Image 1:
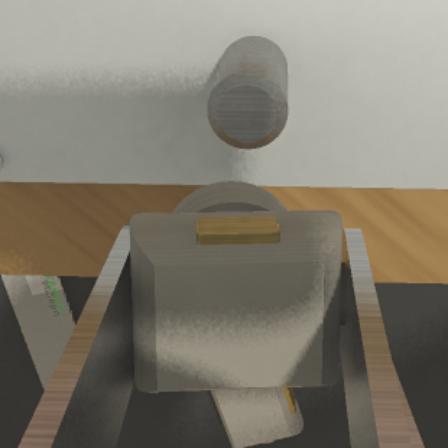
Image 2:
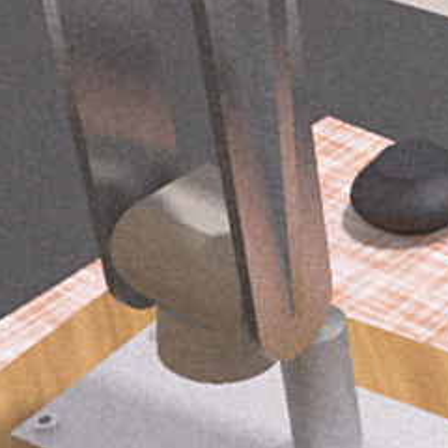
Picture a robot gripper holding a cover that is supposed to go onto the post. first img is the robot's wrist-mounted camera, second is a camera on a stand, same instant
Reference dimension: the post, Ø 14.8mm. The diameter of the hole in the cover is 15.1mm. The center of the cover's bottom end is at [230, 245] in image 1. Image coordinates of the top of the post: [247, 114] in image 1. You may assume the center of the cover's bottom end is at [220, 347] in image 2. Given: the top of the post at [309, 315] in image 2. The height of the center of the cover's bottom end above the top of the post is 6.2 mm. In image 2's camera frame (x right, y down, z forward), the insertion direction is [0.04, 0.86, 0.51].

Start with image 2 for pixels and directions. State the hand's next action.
Swing the cover's rear end 8.3° left, pivoting on its leading end. Move the cover 18.3 mm right and 14.3 mm away from the camera. Then push it straight on.

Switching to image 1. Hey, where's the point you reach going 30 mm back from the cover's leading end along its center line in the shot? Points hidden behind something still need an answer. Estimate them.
[238, 316]

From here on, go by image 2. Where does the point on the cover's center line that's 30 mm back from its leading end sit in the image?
[220, 219]

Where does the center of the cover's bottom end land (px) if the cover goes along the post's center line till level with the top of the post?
[224, 373]

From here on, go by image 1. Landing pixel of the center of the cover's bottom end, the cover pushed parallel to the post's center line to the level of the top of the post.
[232, 230]
